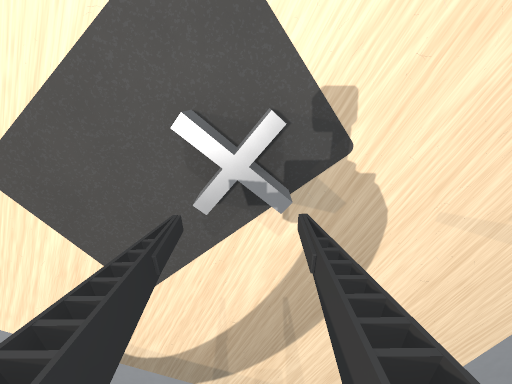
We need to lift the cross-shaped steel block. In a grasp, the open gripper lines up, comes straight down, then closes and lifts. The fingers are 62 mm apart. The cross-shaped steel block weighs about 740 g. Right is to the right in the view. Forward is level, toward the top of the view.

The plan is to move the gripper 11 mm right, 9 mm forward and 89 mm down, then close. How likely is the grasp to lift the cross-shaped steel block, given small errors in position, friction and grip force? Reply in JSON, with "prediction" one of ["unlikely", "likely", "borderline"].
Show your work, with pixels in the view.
Open fingertips: [223, 160] and [293, 159]
Their height above the table: 17 mm
Way in: a finger hits the cross-shaped steel block at [220, 159].
Answer: {"prediction": "unlikely"}
